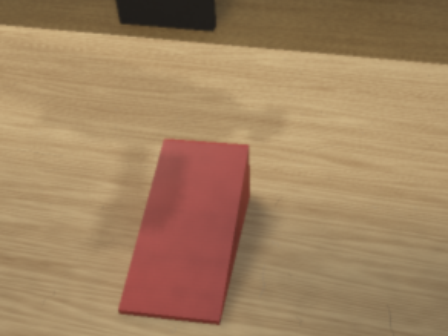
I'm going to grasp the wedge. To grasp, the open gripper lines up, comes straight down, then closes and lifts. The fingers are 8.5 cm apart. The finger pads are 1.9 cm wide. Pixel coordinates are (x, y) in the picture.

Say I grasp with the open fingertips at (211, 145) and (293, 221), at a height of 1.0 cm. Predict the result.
It slips out as the fingers close.
